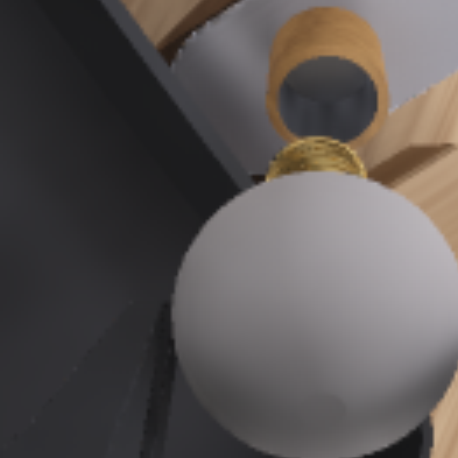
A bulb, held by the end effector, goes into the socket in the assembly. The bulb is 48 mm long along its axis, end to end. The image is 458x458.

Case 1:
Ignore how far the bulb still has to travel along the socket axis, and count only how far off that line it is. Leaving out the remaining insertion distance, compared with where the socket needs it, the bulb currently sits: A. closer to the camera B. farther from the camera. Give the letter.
B

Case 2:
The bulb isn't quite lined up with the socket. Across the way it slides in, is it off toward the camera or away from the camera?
away

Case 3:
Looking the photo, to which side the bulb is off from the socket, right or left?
Left

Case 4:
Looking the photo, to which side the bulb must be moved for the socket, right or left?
Right

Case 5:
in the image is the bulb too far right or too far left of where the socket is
too far left

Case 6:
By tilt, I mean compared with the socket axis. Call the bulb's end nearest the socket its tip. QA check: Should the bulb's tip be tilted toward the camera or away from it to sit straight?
The tip should be tilted 4° toward the camera.

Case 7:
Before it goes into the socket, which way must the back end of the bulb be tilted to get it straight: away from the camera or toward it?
The back end must be tilted 4° away from the camera.
